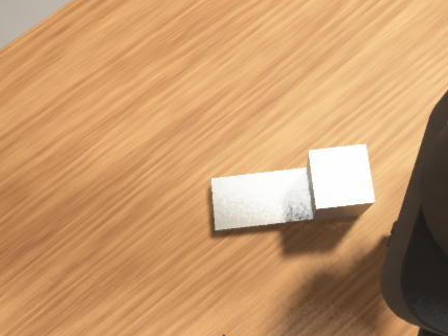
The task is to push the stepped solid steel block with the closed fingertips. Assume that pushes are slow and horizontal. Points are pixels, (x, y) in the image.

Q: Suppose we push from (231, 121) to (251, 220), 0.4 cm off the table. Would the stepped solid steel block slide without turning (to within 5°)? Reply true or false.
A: false
